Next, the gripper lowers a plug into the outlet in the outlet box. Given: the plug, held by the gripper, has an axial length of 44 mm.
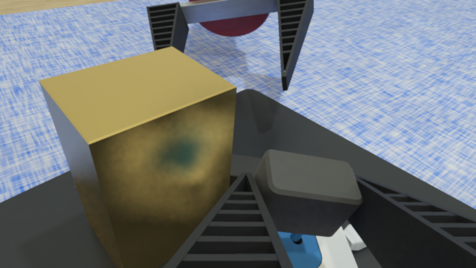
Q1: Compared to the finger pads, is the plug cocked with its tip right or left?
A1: Left
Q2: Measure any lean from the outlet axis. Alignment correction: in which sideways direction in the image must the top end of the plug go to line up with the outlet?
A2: Left
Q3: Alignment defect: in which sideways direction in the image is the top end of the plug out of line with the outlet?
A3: Right
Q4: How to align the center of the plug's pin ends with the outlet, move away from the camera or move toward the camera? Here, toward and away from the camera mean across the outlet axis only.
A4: Away
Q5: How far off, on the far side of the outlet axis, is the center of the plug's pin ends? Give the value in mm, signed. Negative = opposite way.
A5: -3
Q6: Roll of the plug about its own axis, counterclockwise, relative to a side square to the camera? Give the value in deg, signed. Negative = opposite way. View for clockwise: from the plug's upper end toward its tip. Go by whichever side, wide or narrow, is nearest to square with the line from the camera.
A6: 35
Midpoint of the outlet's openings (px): [277, 240]
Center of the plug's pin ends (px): [274, 235]
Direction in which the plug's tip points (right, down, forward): [-0.25, 0.71, 0.66]
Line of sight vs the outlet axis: 35°
